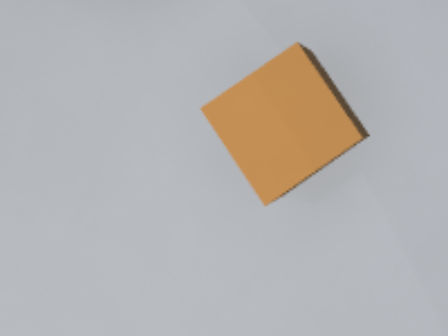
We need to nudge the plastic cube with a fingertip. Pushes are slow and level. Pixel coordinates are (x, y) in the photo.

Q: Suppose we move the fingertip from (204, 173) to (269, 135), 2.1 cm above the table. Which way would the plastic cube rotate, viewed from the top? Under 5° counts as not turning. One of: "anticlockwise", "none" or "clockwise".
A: none
